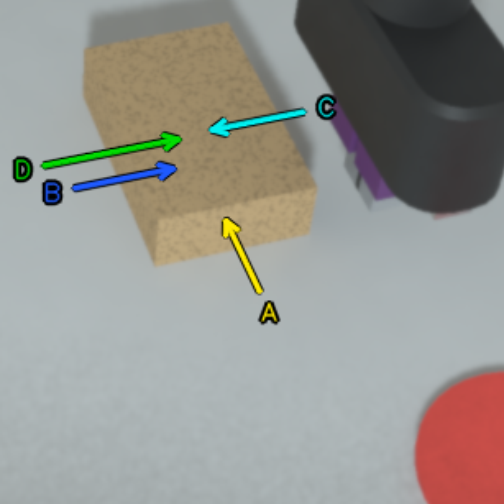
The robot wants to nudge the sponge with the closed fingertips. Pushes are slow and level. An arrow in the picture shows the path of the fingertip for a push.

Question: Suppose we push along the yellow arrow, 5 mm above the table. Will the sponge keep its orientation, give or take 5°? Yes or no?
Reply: Yes
